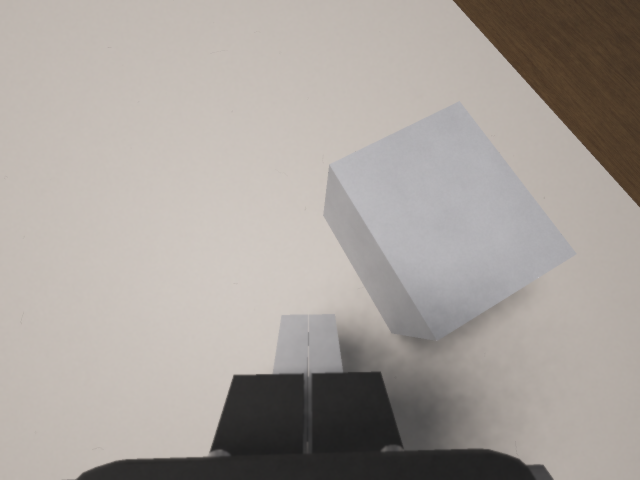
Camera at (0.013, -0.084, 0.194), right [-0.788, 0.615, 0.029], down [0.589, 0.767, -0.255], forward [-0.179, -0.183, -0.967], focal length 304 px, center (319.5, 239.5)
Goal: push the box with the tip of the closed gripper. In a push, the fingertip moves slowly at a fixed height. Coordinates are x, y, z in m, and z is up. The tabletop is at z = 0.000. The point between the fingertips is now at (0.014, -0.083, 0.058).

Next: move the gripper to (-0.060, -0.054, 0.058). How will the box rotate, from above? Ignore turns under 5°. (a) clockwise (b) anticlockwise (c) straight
b
